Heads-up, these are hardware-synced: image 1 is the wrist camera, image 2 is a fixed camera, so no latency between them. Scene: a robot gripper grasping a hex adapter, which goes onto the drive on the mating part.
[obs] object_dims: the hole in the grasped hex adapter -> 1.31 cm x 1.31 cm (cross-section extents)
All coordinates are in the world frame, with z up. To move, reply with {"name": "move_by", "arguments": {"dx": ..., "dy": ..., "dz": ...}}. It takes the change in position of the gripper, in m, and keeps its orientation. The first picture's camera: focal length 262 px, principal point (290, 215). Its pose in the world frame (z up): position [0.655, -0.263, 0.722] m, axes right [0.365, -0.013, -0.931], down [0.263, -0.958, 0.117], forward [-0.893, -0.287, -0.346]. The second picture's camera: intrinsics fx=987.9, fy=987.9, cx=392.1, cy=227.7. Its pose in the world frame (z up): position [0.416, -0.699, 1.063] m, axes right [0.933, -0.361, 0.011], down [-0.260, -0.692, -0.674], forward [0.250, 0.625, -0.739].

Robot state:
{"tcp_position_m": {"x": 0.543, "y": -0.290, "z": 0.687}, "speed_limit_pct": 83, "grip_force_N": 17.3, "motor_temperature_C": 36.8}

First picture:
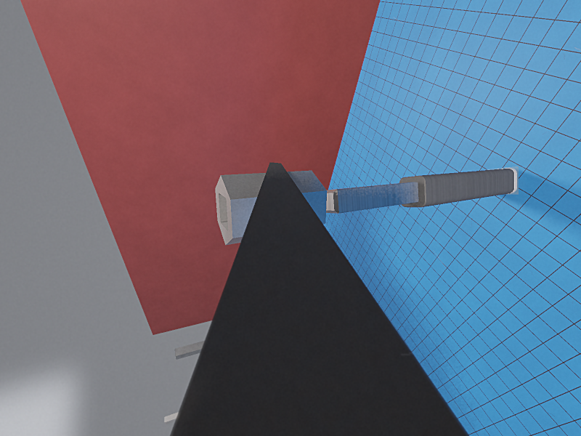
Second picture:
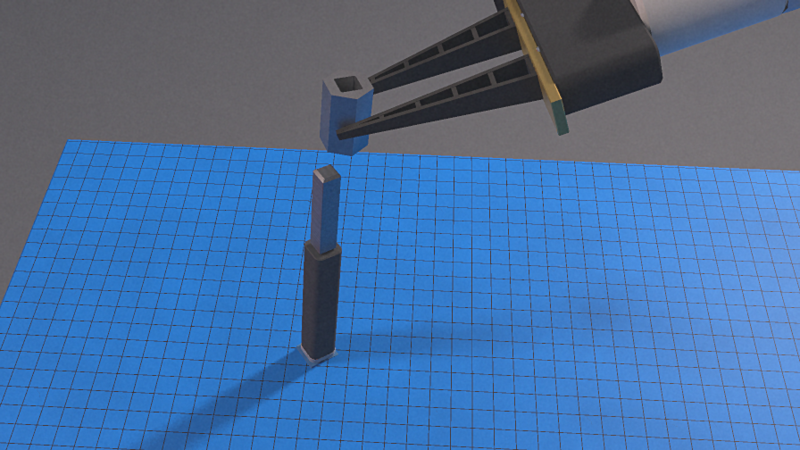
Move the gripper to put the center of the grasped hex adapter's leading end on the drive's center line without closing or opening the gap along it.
{"name": "move_by", "arguments": {"dx": -0.011, "dy": -0.004, "dz": 0.001}}

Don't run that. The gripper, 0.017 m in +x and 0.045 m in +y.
{"name": "move_by", "arguments": {"dx": 0.017, "dy": 0.045, "dz": 0.000}}

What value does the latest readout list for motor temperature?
36.8 C
